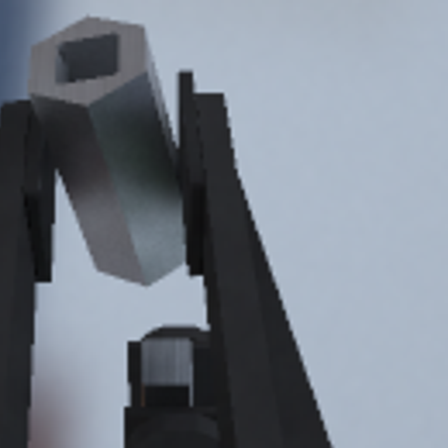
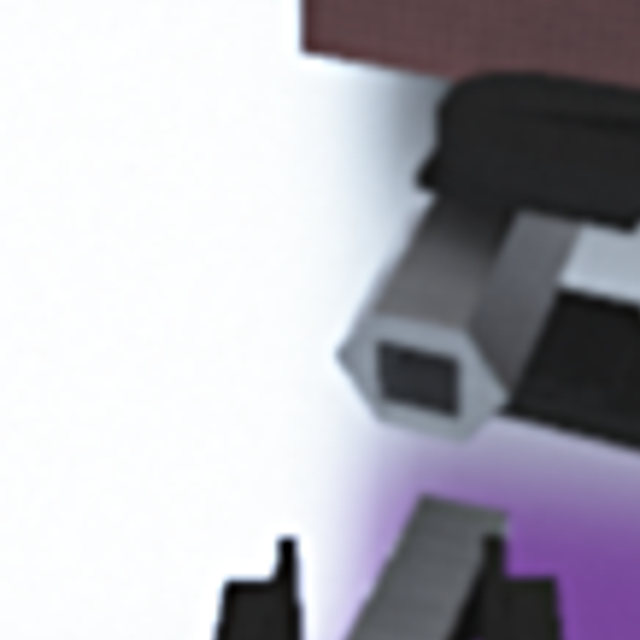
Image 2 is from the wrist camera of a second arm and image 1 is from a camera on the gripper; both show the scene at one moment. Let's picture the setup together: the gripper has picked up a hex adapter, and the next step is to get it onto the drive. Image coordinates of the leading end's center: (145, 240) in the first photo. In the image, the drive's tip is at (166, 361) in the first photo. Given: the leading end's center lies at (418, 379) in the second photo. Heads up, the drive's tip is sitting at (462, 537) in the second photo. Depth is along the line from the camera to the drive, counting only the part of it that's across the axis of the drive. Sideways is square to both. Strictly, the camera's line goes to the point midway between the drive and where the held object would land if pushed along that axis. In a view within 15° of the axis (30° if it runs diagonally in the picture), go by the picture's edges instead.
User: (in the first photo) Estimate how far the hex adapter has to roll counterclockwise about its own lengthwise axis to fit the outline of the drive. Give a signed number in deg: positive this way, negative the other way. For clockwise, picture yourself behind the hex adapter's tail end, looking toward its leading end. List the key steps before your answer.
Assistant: Across its leading end, its midline runs from (96, 248) to (195, 232)
Matched to the drive, that would run from (96, 246) to (195, 234)
So it's rolled about 3° counterclockwise
Answer: -3
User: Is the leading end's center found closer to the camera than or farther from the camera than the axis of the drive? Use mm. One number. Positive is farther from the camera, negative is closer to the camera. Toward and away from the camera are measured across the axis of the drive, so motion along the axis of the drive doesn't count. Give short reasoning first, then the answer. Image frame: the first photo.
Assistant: The first photo: leading end at (145, 240), drive at (166, 361)
The second photo: leading end at (418, 379), drive at (462, 537)
Let g be the gap along the axis, d the offset away from the first photo's camera, and s the offset to the right in the first photo
s ≈ -3.2 mm
In the first photo it looks 21.0 mm out along the axis: 0.55 g + 0.83 d + 0.01 s = 21.0
In the second photo it looks 13.8 mm out along the axis: 0.68 g - 0.21 d - 0.7 s = 13.8
Solving: g = 20.6 mm, d = 11.7 mm
Answer: 11.7
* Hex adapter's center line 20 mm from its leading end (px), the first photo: (122, 166)
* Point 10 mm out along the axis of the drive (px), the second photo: (489, 479)
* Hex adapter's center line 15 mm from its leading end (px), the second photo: (460, 292)
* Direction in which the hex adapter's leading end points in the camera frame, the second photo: [-0.32, 0.72, -0.61]
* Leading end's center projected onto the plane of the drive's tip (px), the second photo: (355, 488)
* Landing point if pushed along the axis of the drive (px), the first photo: (148, 309)
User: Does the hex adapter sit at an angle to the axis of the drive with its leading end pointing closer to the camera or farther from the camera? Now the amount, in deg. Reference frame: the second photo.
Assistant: 10° farther
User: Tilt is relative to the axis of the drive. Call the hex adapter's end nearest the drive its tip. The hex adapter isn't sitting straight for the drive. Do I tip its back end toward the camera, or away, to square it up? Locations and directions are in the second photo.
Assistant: Away
